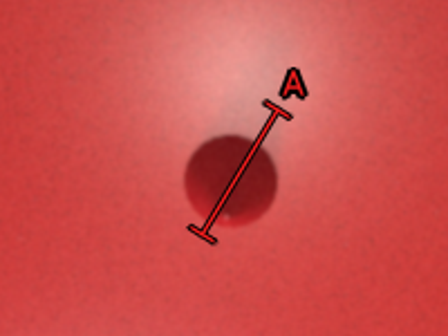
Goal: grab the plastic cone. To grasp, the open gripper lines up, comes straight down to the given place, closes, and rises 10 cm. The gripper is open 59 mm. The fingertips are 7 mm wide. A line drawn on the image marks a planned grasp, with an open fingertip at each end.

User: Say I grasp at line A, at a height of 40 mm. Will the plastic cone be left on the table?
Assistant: No.
